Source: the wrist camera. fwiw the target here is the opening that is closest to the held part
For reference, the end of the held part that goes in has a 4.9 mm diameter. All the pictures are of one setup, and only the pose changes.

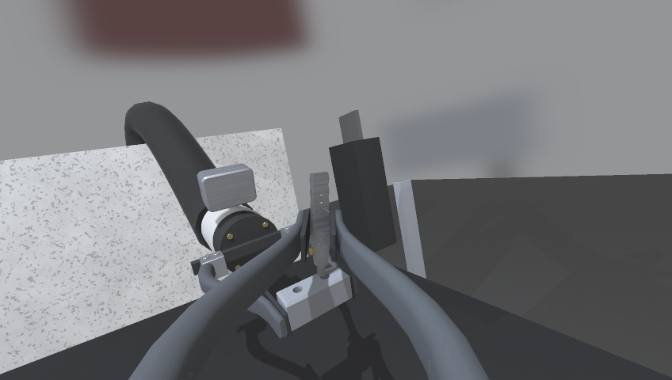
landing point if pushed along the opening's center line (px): [321, 275]

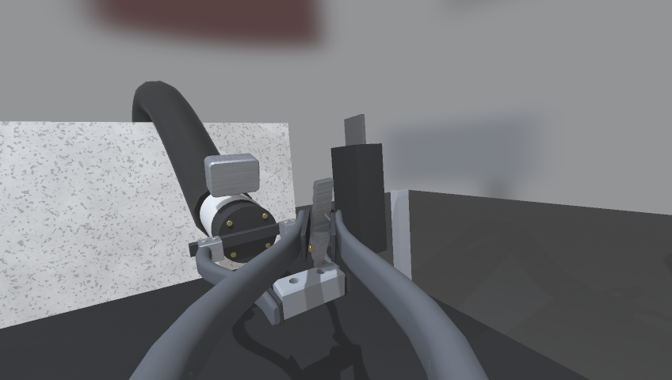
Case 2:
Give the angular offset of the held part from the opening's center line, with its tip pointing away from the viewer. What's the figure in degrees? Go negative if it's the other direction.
17
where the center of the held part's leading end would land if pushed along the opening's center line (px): [317, 266]
